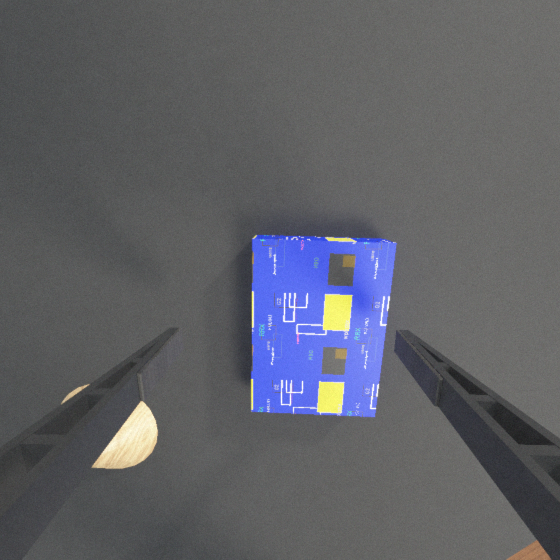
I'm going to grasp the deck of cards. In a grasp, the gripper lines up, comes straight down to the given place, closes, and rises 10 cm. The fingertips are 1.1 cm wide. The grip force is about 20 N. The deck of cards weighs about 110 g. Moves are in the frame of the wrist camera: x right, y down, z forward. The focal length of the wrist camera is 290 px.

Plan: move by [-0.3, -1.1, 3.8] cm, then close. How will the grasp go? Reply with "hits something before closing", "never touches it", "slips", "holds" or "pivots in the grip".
hits something before closing

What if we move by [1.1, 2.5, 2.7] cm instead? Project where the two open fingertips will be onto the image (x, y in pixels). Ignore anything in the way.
[218, 372] and [394, 375]

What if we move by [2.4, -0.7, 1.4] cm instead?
[238, 319] and [431, 321]

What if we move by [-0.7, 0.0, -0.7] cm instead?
[160, 341] and [384, 344]
